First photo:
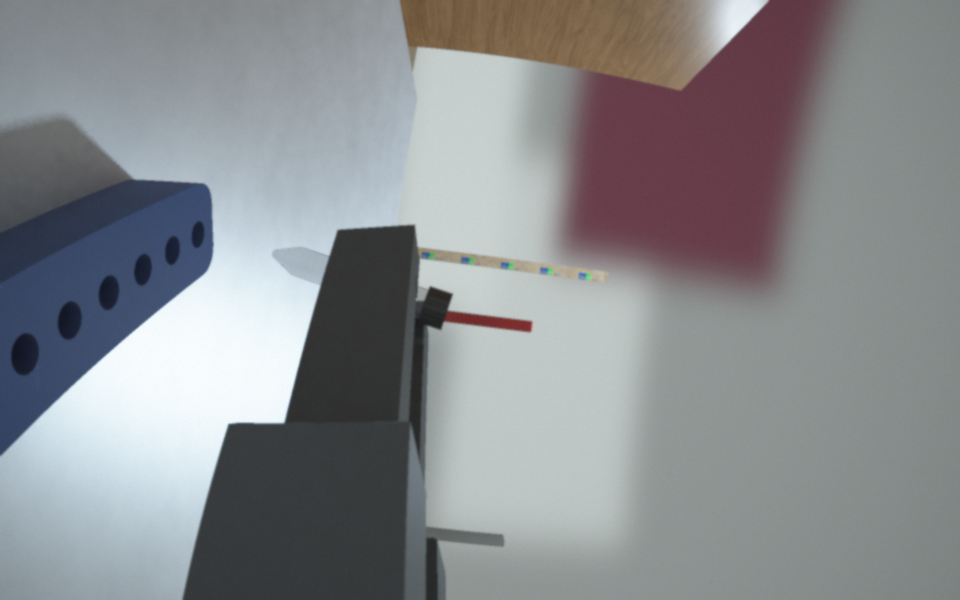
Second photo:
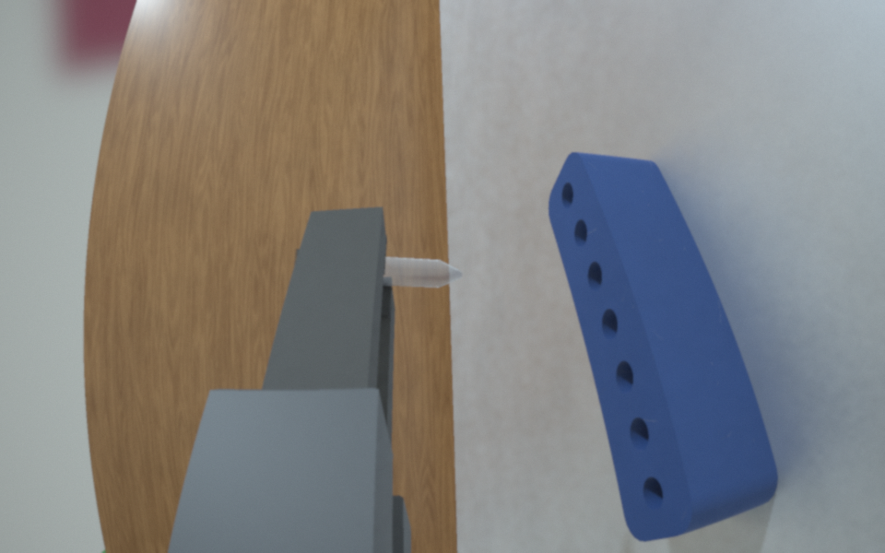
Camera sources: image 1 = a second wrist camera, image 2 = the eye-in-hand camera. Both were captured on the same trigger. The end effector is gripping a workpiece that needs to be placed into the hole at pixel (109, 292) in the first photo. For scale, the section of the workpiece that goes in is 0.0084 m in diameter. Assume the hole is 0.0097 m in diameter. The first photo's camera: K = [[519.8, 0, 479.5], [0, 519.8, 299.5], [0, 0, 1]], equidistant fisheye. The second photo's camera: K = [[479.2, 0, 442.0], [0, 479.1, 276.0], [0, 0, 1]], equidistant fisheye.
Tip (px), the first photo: [273, 253]
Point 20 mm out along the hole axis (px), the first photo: [166, 302]
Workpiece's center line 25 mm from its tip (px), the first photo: [355, 281]
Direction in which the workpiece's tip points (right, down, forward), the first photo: [-0.95, -0.32, -0.05]
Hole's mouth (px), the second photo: [609, 324]
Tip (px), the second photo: [460, 274]
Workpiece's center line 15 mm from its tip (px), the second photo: [415, 272]
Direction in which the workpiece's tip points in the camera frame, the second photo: [0.93, 0.04, 0.37]
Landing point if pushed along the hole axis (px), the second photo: [581, 274]
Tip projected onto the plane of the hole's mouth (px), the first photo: [151, 239]
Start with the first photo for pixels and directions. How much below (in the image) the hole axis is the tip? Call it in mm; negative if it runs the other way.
-16.7
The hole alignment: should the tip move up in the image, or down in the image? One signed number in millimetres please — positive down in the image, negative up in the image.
+16.7
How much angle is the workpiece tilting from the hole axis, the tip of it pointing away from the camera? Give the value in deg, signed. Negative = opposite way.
-1
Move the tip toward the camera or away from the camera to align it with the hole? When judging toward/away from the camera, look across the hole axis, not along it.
Toward
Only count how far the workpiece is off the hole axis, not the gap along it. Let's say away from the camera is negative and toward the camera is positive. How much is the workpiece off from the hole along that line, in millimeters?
-18.0 mm
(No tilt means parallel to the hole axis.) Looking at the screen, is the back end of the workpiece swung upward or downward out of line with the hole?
downward
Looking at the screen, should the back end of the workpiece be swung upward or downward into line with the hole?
upward
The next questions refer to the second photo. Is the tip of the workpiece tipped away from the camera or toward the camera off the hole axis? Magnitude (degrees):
11° away
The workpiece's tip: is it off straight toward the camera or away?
Away, by 11°.
